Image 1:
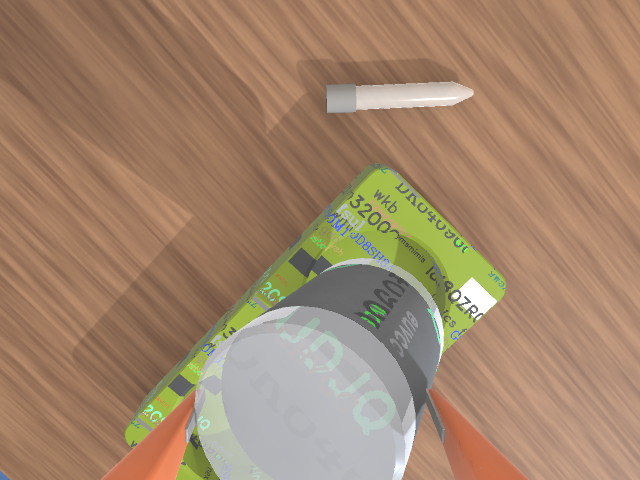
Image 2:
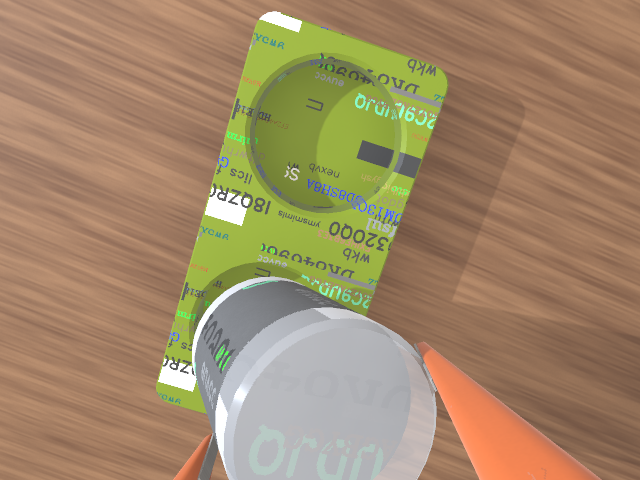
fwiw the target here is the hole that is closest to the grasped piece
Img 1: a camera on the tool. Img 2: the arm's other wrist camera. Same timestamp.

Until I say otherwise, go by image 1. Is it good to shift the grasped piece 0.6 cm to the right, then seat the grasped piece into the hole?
Not yet. Tilt the grasped piece's tail end 19.0 degrees to the right and 7.7 degrees away from the viewer, pivoting on its leading end. Then make that move, and slide it straight in.
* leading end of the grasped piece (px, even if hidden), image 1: (369, 328)
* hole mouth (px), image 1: (375, 301)
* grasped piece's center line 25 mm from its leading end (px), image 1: (352, 351)
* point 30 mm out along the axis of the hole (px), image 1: (384, 325)
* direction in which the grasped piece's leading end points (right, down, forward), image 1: [0.35, -0.18, 0.92]
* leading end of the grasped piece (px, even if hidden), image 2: (265, 348)
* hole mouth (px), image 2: (263, 334)
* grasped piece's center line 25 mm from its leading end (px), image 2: (281, 366)
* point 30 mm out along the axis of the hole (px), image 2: (256, 363)
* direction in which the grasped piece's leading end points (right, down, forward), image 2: [-0.32, -0.08, 0.94]
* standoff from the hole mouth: 2.6 cm
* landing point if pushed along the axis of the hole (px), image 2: (271, 324)
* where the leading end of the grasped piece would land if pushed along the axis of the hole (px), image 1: (363, 307)
